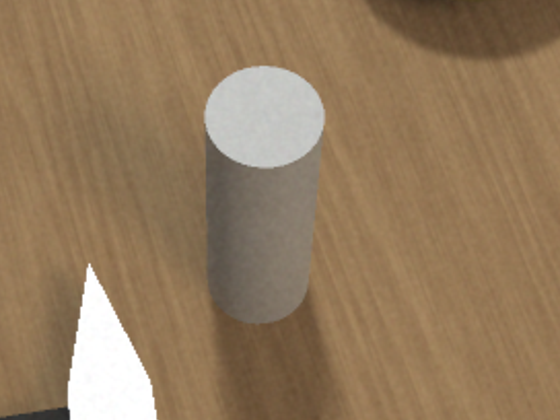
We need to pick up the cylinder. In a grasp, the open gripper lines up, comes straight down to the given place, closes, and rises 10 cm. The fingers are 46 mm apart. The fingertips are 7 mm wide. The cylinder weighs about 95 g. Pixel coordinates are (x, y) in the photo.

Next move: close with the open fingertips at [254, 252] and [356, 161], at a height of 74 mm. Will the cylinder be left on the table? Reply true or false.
true
